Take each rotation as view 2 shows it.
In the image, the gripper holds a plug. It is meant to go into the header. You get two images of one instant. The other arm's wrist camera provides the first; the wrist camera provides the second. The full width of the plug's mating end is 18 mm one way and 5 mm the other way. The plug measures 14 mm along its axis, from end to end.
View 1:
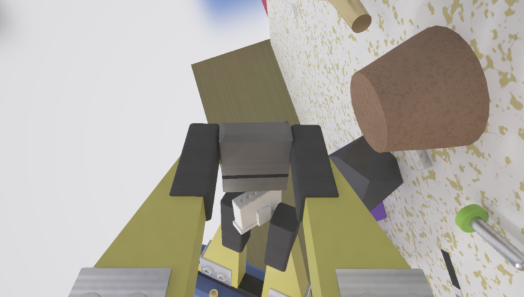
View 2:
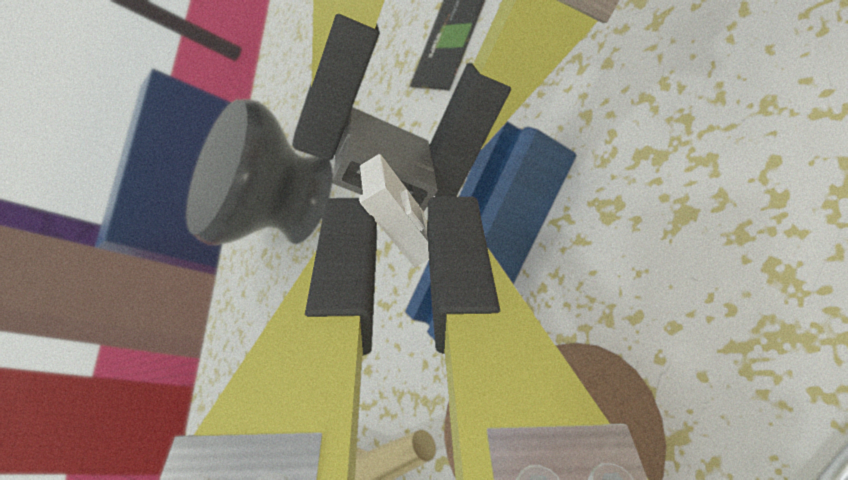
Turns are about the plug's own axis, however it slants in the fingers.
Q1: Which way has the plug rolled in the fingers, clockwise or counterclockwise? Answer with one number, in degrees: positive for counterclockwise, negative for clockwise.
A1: 30.9
